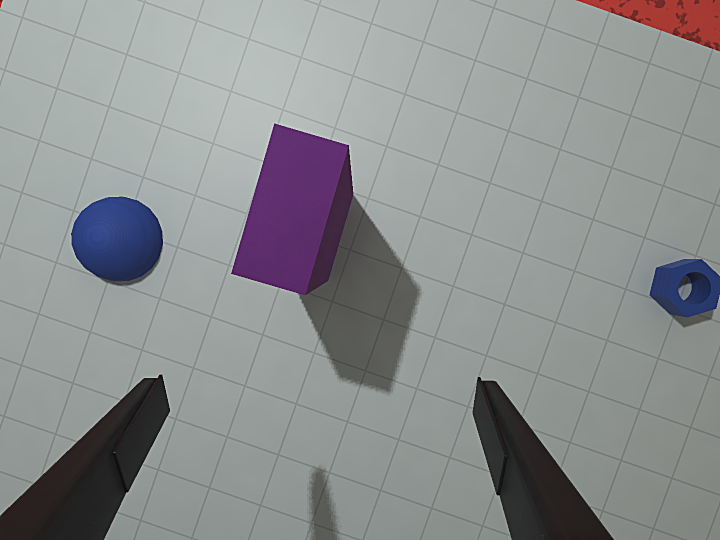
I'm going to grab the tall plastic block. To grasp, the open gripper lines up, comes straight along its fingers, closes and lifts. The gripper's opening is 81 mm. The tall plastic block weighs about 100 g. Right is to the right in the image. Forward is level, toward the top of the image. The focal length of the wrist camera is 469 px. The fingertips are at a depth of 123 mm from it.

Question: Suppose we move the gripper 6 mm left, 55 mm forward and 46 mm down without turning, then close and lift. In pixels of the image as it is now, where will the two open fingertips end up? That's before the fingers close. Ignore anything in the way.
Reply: (203, 204) and (428, 206)

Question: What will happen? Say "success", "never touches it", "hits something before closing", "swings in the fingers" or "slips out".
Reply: success

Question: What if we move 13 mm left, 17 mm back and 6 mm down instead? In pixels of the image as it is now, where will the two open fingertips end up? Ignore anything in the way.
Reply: (130, 446) and (423, 448)
